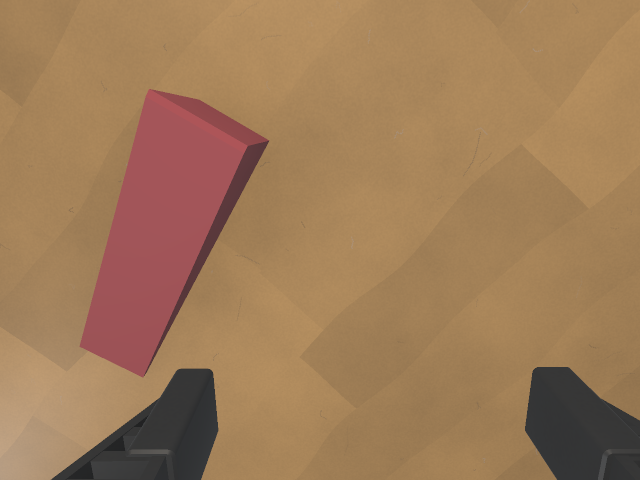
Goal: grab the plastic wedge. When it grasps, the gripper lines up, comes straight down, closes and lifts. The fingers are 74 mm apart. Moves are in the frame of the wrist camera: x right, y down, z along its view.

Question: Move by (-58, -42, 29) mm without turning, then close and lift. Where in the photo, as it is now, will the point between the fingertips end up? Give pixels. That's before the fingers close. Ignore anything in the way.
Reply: (172, 227)

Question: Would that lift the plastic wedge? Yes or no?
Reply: Yes
